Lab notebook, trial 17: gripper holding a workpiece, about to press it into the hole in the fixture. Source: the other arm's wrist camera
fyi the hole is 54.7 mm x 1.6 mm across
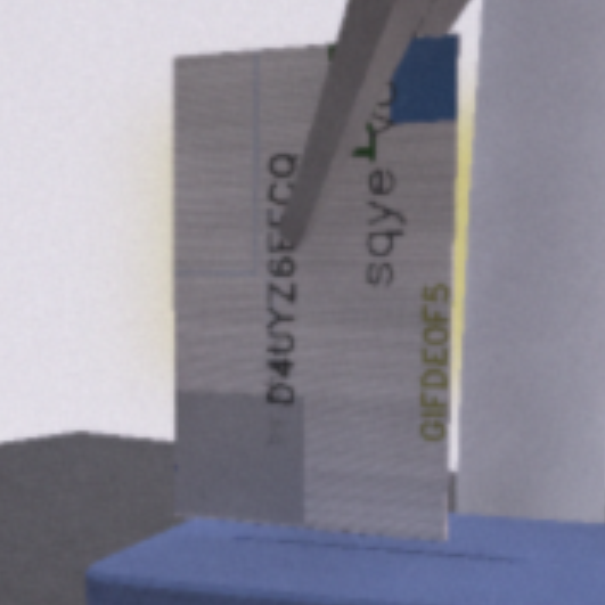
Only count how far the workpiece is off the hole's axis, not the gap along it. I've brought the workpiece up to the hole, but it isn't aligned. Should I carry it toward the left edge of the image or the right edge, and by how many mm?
The right edge, 13 mm

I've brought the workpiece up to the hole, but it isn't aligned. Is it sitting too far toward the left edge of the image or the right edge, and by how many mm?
The left edge, 13 mm
